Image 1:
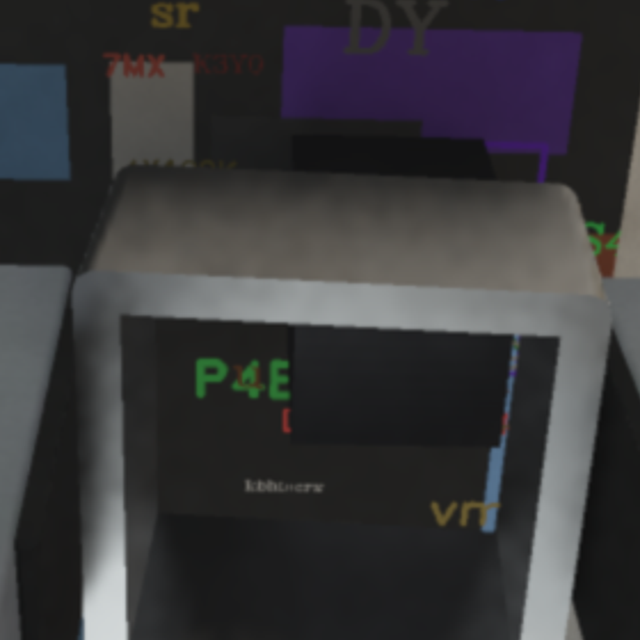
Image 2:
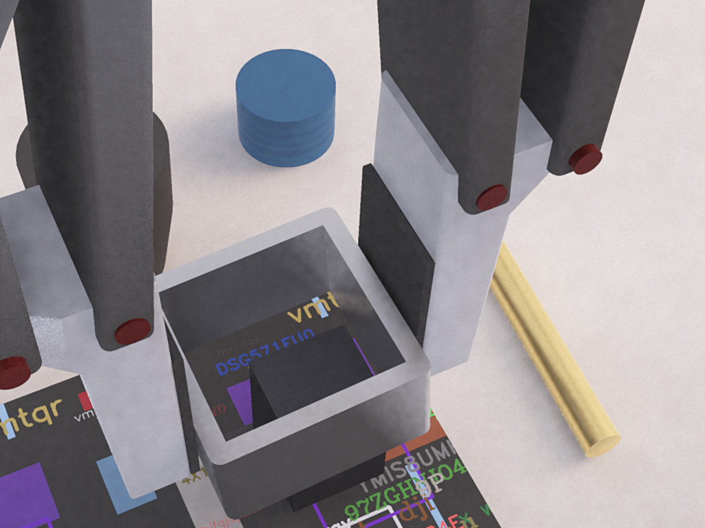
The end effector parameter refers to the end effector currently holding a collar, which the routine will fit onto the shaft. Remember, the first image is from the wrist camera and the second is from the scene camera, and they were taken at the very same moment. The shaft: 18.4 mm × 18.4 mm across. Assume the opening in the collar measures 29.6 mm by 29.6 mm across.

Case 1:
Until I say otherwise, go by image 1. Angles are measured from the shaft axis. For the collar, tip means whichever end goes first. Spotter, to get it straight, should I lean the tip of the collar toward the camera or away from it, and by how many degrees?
Toward the camera, 3°
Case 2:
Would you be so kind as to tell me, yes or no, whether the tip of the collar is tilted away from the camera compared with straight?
Yes
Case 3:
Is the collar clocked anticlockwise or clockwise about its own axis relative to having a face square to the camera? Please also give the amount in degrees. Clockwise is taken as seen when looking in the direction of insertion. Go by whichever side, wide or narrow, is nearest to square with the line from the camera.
1° clockwise
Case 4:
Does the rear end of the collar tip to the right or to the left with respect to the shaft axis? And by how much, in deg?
3° left
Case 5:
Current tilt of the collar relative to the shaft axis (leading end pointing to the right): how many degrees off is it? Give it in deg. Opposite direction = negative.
3
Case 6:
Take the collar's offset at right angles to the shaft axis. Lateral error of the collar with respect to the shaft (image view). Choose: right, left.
Left
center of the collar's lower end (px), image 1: [334, 374]
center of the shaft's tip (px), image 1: [403, 355]
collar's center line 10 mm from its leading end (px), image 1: [331, 439]
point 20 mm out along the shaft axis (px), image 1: [425, 497]
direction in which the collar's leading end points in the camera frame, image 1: [0.06, -0.47, 0.88]
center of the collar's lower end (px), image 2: [287, 389]
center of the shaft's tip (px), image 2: [319, 384]
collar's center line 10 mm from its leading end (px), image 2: [282, 358]
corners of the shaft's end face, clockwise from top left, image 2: [248, 361], [344, 324], [391, 407], [292, 448]
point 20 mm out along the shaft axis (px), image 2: [320, 320]
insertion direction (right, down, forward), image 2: [-0.03, 0.58, 0.81]
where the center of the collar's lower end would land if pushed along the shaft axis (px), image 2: [288, 398]
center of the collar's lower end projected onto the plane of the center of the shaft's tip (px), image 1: [332, 356]
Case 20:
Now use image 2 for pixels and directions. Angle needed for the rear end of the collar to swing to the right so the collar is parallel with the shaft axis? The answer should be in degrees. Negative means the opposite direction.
4
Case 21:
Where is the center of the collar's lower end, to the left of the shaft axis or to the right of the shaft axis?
left
